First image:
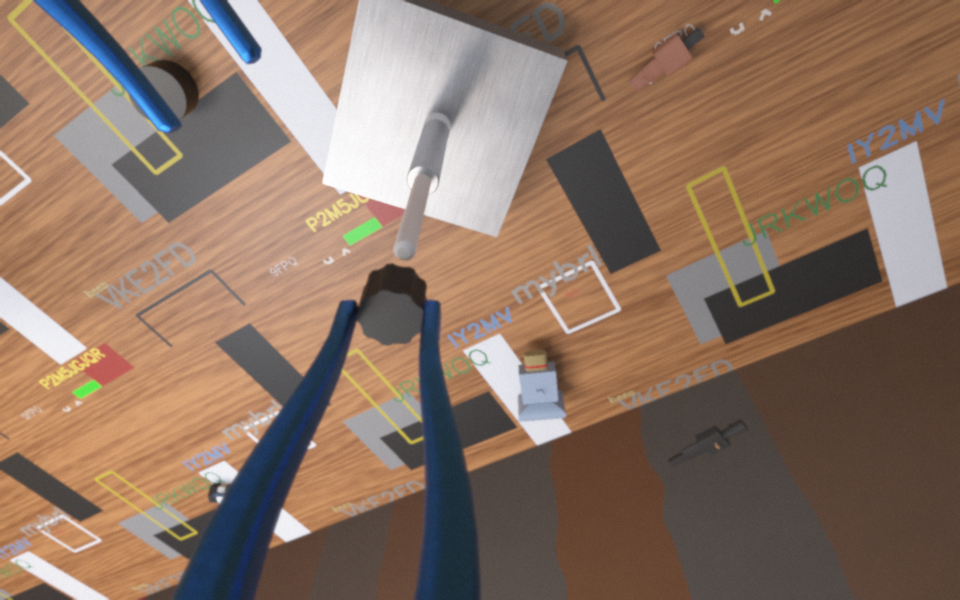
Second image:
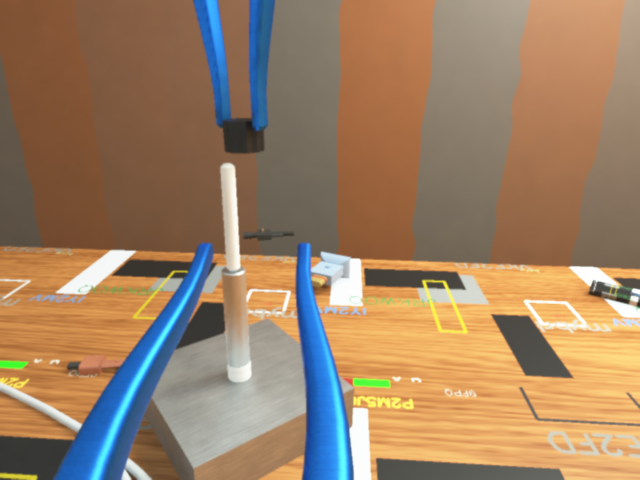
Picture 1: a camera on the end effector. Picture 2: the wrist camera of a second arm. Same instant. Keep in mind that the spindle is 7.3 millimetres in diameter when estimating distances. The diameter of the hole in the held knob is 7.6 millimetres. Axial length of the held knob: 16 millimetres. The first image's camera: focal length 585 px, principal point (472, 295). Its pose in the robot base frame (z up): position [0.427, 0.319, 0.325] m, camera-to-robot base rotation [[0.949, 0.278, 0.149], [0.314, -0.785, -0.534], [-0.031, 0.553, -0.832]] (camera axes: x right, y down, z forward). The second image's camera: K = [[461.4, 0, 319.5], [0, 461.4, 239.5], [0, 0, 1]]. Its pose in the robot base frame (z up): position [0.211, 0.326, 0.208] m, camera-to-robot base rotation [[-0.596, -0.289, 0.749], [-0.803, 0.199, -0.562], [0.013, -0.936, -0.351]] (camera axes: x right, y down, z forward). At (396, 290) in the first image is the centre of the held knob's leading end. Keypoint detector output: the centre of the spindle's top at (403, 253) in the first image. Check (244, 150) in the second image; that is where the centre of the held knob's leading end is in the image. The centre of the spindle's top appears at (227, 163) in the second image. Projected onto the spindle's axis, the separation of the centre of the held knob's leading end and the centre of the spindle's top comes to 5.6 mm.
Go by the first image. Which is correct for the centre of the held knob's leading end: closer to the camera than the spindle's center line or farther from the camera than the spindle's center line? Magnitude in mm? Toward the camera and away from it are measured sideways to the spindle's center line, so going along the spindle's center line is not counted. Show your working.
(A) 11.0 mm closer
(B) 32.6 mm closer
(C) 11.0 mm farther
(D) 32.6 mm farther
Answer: The first image: leading end at (396, 290), spindle at (403, 253)
The second image: leading end at (244, 150), spindle at (227, 163)
Let g be the gap along the axis, d the offset away from the first image's camera, and s the offset to the right in the first image
s ≈ 0.6 mm
In the first image it looks 12.3 mm out along the axis: 0.51 g + 0.86 d = 12.3
In the second image it looks 6.6 mm out along the axis: 0.98 g + 0.09 d + 0.17 s = 6.6
Solving: g = 5.6 mm, d = 11.0 mm
So: C
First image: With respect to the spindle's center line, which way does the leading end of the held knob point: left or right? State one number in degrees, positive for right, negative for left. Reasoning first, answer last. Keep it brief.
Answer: Leading end at (396, 290)
10 mm back along its center line: (392, 307)
If it were straight, that would be at (391, 307)
The difference has a component of 1.0 px right
At about 3.25 px/mm, that's 1.0 / 3.25 = 0.3 mm
Its rear end leans asin(0.3 / 10) = 2° that way, so its leading end points left
So: -2
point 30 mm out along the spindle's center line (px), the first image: (389, 305)
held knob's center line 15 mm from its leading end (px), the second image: (242, 121)
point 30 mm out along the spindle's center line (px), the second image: (223, 103)
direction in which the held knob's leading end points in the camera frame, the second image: [0.01, 0.94, 0.33]
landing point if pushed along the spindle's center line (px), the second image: (245, 161)
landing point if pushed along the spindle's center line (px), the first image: (398, 281)
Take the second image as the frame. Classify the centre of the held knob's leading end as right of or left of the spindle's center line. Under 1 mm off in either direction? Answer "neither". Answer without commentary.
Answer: right
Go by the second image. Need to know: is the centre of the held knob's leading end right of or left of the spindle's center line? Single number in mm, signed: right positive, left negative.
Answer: 9.4
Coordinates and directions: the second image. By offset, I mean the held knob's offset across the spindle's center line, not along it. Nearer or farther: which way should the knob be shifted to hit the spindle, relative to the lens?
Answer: Nearer
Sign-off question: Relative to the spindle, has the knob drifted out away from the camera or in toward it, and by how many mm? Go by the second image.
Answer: Out away from the camera, 5.8 mm
